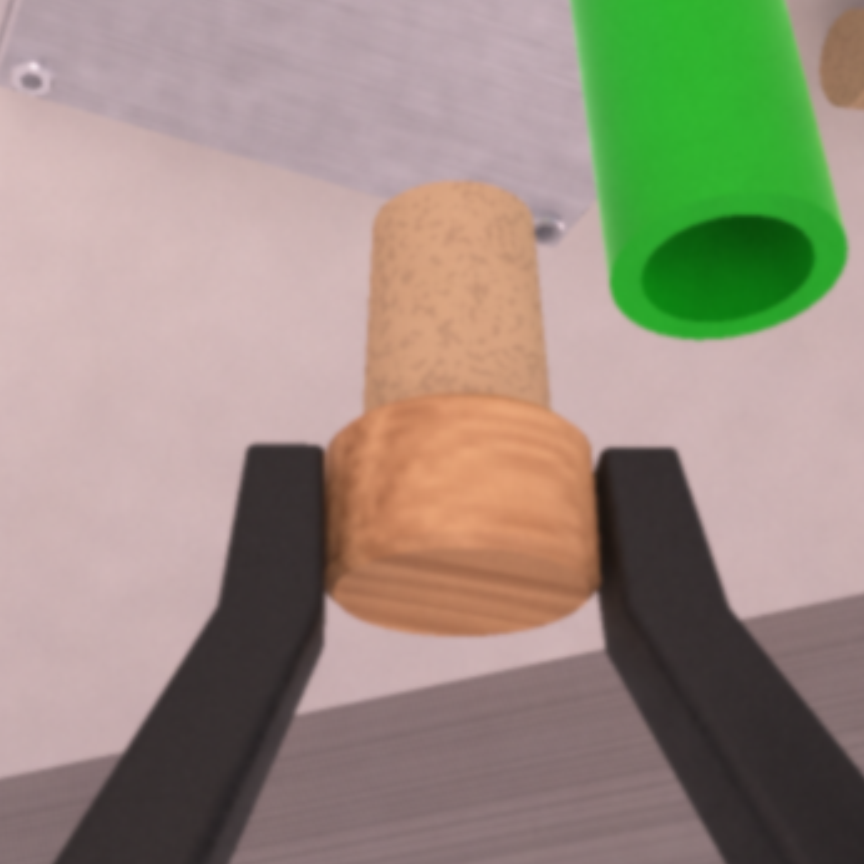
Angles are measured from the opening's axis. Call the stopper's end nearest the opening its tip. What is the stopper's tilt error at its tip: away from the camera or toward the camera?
The tip is off by 6.0° toward the camera.
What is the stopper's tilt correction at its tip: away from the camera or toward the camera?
The tip needs 6.0° away from the camera.
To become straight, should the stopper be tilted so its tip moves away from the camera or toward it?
It should be tilted so its tip moves away from the camera.
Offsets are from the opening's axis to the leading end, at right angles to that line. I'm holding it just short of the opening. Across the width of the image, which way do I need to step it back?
To the right.
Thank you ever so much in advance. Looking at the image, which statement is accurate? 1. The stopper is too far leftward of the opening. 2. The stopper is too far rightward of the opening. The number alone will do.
1
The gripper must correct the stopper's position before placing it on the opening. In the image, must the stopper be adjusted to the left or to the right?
To the right
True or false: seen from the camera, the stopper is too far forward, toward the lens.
True
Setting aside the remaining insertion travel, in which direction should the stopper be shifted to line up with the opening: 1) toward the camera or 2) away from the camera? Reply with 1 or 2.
2
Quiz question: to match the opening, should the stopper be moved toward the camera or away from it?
Away from it
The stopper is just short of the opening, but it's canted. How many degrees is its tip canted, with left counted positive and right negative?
-2.8°
